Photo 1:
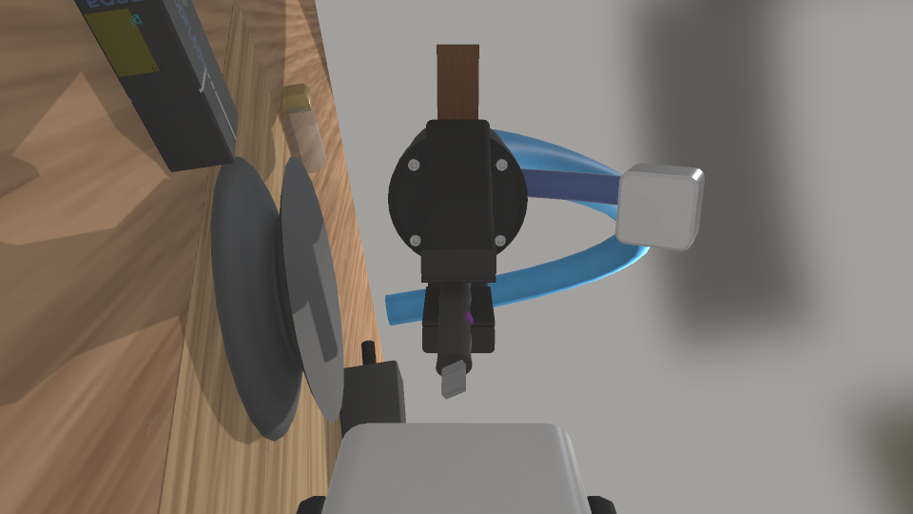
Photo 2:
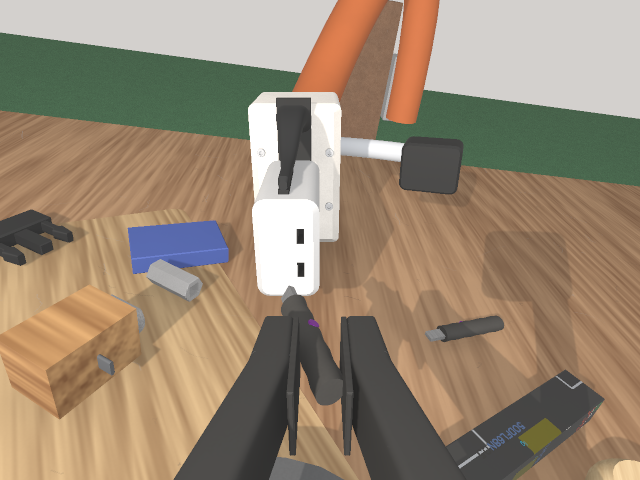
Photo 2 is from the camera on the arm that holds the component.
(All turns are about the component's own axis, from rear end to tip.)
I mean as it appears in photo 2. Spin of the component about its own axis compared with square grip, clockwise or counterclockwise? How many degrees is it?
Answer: 31 degrees clockwise
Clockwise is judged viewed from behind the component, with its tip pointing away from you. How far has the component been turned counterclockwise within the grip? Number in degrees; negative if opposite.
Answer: -31
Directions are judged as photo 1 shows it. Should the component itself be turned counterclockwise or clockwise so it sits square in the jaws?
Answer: Clockwise
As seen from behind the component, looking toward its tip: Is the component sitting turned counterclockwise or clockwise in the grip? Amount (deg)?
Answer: 31 degrees clockwise
